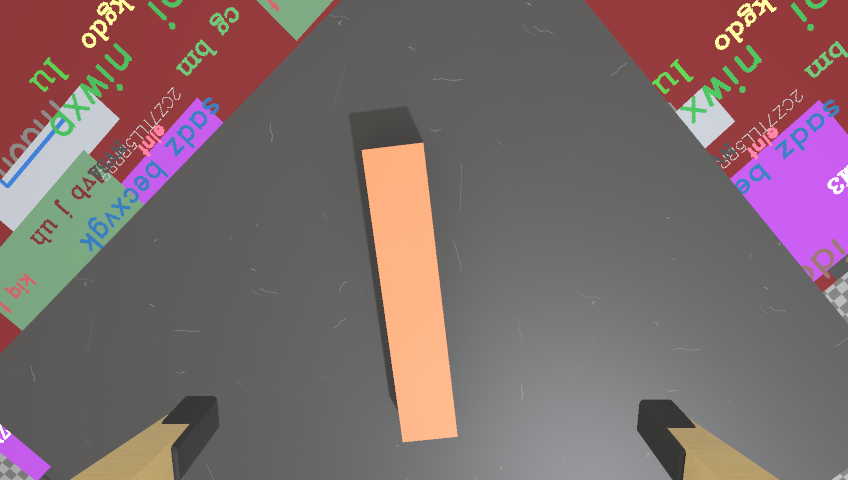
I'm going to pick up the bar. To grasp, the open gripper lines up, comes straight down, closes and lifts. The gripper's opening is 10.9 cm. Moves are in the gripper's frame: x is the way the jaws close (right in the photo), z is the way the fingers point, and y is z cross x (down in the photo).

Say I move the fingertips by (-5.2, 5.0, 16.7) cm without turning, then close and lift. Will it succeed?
No.
